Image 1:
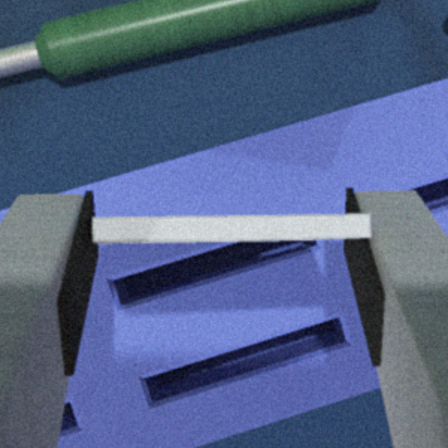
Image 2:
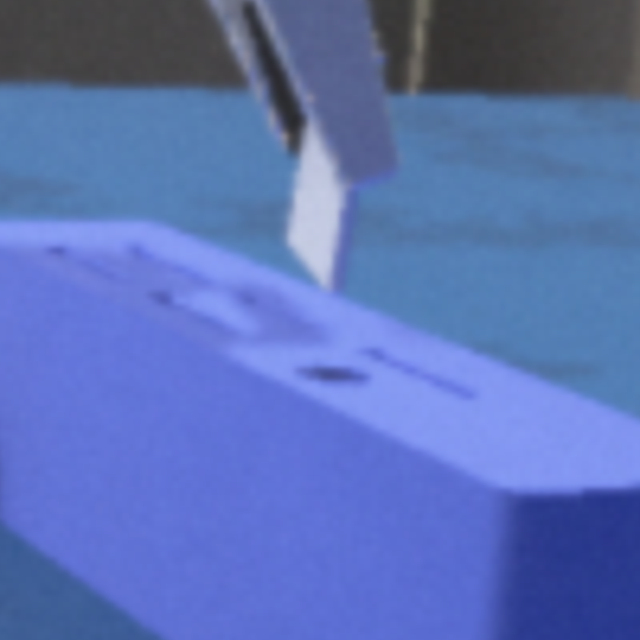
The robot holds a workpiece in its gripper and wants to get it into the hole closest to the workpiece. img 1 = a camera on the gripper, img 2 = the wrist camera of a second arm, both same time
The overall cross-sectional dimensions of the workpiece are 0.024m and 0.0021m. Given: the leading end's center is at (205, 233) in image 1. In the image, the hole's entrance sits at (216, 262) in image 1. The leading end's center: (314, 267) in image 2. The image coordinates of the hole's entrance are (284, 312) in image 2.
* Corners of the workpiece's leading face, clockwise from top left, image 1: (99, 225), (307, 222), (307, 240), (99, 244)
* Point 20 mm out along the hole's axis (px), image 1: (214, 271)
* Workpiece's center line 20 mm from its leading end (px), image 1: (222, 229)
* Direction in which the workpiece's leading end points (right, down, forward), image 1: [-0.22, -0.04, 0.98]
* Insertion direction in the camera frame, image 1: [-0.12, -0.08, 0.99]
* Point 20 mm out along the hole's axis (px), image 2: (299, 165)
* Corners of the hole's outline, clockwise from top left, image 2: (230, 293), (250, 293), (342, 332), (321, 333)
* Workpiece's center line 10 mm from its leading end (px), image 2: (325, 196)
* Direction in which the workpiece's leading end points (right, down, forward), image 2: [-0.16, 0.98, 0.14]
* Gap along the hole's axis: 6.1 mm
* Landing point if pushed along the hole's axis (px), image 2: (310, 312)
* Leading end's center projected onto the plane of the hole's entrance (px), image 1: (206, 232)

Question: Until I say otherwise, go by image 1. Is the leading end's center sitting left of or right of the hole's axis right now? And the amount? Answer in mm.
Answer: 1.1 mm left

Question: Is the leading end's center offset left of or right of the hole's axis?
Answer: Left

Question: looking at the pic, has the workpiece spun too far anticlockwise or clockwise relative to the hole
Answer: clockwise

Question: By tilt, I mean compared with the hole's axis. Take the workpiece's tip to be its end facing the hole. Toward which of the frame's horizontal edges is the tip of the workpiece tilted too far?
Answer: Toward the bottom edge

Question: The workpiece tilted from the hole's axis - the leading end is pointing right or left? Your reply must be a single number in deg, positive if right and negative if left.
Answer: -6

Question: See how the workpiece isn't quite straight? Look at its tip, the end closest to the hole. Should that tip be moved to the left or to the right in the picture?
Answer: Right

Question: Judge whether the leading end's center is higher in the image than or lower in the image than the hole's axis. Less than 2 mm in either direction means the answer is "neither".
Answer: Higher

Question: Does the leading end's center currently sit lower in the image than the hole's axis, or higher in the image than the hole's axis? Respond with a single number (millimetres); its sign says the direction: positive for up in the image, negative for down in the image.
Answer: 3.7
